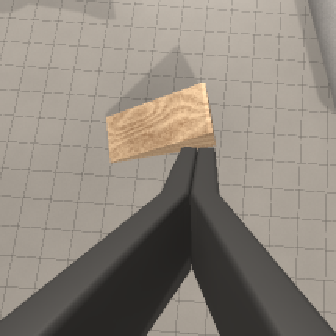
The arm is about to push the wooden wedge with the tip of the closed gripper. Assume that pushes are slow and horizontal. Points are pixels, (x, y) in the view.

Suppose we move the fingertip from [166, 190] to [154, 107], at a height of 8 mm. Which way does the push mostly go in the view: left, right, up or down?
up

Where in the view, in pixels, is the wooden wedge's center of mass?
[173, 124]

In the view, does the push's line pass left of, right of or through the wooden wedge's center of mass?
Left of it

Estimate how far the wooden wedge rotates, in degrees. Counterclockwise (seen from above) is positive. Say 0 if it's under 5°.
-60
